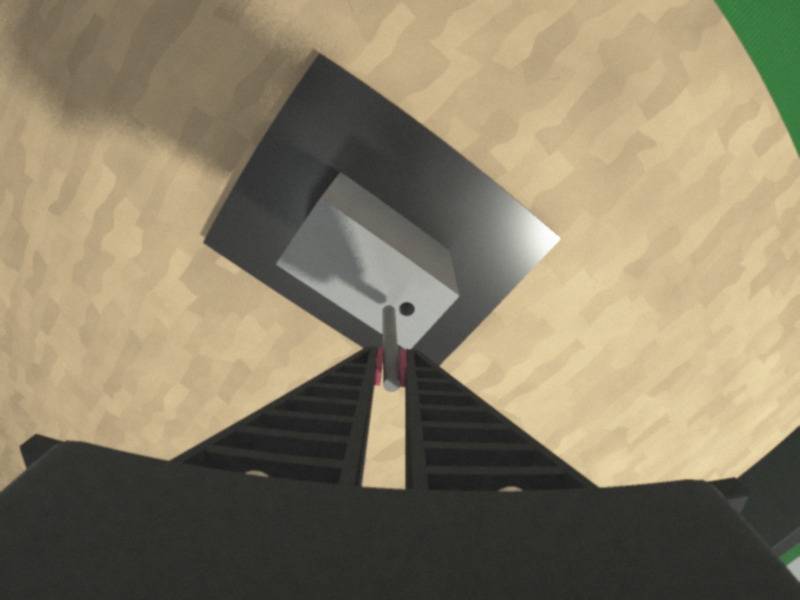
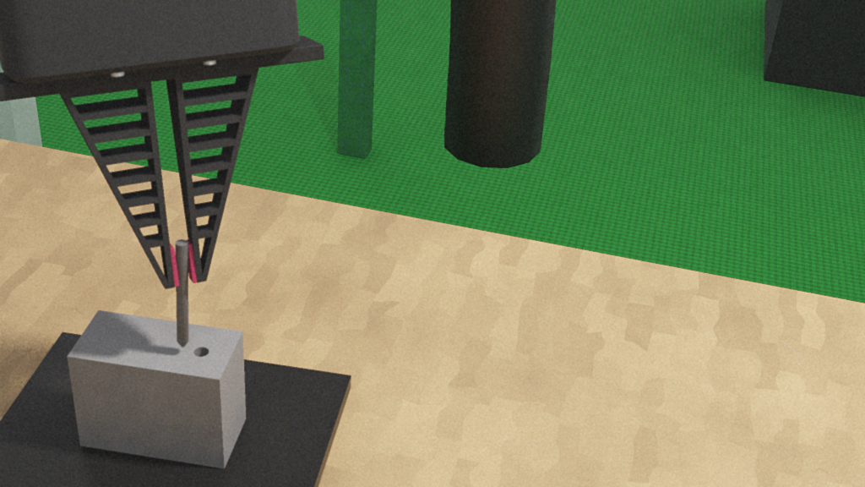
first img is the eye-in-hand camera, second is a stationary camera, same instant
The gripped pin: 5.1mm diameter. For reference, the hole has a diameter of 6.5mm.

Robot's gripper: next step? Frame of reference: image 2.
Swing the gripped pin's back end 3° to the left and 2° toward the viewer, pivoting on its tip. Shift the gripped pin 7.5 mm to the right. Then slide it straight in.
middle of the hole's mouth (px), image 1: [406, 309]
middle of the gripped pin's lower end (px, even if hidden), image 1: [388, 307]
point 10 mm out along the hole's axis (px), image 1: [406, 321]
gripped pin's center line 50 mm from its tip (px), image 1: [391, 382]
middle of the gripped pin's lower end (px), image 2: [182, 346]
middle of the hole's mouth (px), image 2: [201, 351]
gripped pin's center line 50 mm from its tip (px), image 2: [181, 245]
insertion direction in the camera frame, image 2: [-0.07, 0.83, 0.55]
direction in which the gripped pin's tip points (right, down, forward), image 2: [-0.10, 0.85, 0.51]
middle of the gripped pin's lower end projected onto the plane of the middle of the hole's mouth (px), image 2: [183, 352]
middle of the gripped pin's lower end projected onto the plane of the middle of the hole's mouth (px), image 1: [389, 303]

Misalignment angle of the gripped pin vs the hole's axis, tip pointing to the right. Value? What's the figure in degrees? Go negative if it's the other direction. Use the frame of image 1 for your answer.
-3
